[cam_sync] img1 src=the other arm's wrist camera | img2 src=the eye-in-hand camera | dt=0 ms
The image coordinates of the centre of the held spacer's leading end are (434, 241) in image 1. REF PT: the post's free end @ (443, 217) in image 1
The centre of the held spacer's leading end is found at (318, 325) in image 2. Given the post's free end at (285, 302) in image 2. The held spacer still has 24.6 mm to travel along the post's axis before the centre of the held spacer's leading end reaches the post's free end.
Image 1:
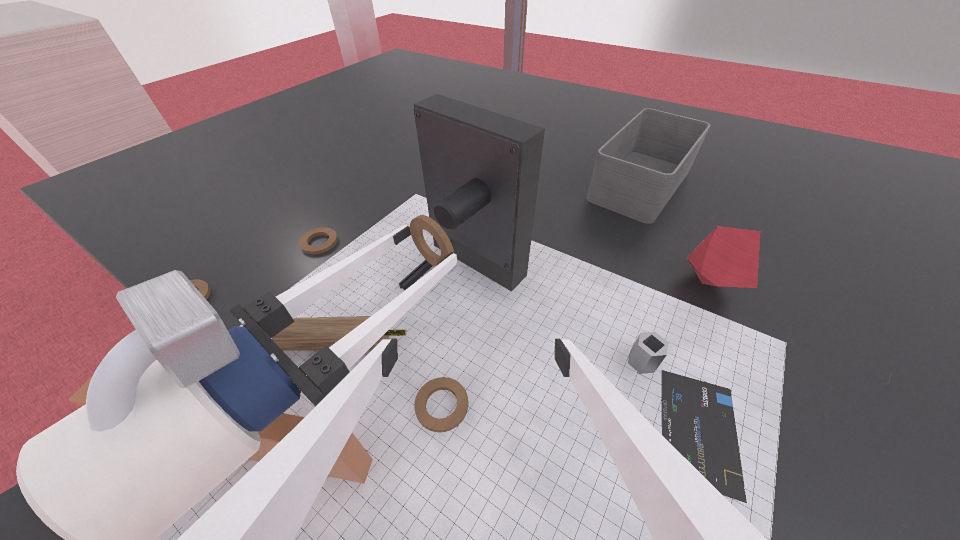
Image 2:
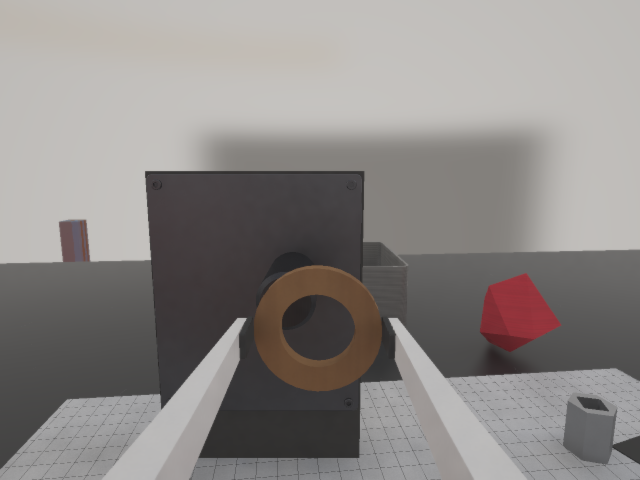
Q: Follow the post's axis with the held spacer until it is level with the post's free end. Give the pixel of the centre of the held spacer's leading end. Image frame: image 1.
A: (456, 224)
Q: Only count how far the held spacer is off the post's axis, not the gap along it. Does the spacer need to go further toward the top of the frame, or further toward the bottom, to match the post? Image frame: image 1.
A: Further toward the top
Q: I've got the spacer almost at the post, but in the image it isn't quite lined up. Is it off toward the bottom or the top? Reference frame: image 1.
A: bottom
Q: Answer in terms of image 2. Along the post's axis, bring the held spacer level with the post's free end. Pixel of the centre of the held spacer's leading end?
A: (318, 303)
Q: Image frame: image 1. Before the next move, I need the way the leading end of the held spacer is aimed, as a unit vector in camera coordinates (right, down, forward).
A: [0.68, -0.54, 0.50]
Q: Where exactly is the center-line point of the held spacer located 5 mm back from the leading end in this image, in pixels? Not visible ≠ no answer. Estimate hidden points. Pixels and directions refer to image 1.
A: (429, 244)
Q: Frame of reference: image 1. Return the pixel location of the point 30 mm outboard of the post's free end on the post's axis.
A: (416, 236)
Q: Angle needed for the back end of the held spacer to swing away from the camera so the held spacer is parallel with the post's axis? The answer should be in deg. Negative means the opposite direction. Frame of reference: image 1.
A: -2
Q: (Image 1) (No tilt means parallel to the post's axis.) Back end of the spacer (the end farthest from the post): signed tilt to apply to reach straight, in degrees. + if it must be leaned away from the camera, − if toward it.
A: -2°
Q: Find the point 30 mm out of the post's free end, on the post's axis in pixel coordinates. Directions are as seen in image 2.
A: (277, 330)
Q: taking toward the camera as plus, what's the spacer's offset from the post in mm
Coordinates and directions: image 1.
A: +8.9 mm
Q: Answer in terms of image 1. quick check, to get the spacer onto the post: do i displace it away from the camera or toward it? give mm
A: away from the camera, 8.9 mm
